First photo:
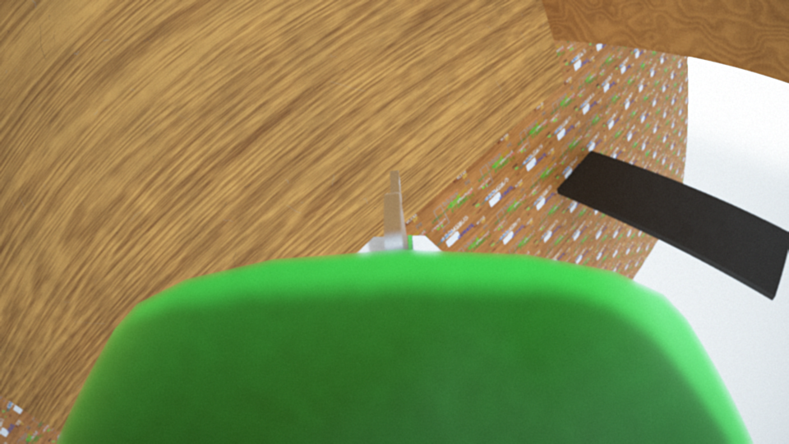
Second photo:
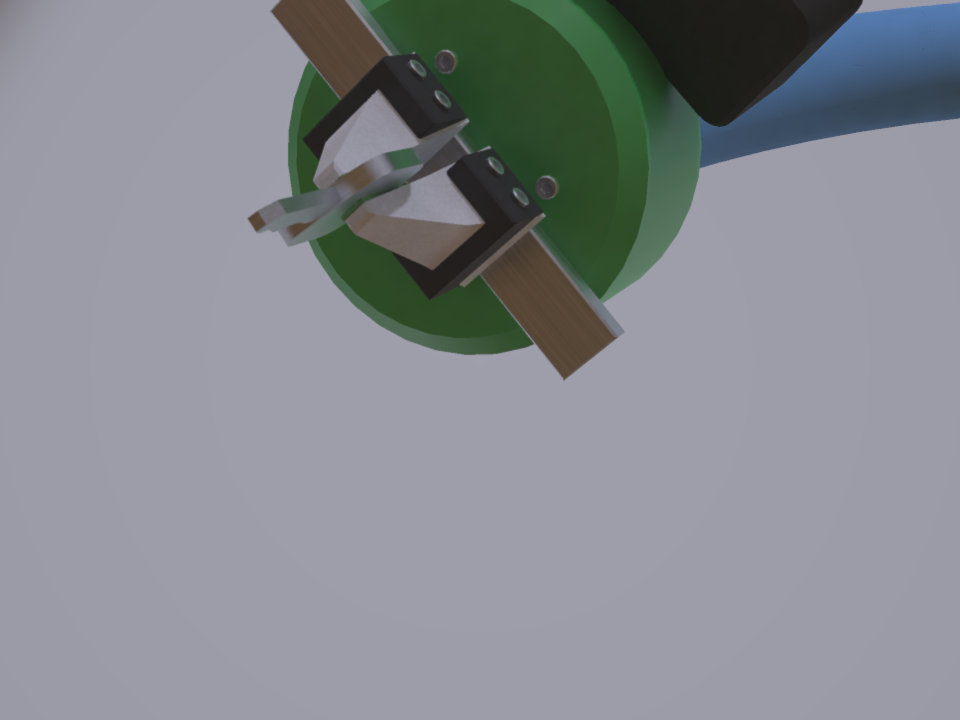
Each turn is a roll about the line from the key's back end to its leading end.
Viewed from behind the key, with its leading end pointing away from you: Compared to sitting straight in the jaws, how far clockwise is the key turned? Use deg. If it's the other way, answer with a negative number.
-6.5
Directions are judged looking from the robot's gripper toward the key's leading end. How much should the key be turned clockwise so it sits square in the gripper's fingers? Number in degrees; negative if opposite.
6.5
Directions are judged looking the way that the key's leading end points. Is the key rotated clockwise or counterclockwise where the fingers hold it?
Counterclockwise
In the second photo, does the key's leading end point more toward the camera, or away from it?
Toward
